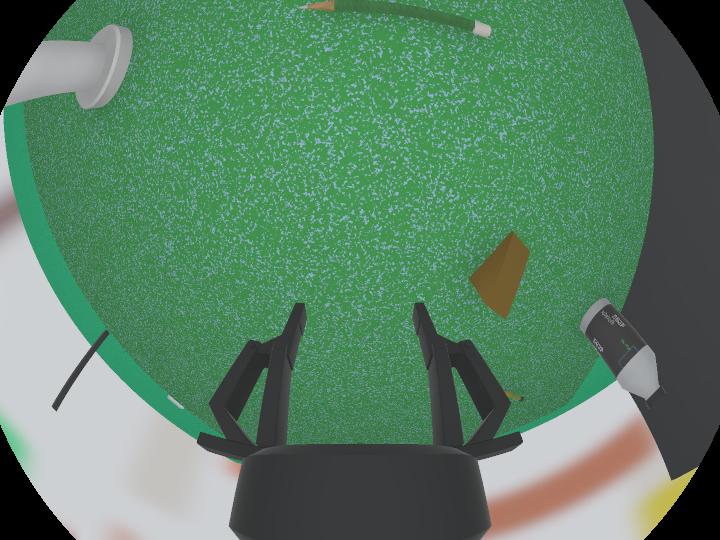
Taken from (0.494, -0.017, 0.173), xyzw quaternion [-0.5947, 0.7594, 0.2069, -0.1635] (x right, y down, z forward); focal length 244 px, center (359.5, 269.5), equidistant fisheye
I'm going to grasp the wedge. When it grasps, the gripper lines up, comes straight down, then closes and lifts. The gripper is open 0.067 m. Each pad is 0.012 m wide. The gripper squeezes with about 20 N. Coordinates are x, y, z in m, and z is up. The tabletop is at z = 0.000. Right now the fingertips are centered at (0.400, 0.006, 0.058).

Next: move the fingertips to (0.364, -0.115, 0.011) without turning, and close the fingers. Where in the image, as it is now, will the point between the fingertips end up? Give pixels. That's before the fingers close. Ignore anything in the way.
(501, 276)

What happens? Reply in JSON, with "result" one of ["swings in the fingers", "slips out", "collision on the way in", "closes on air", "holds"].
{"result": "holds"}
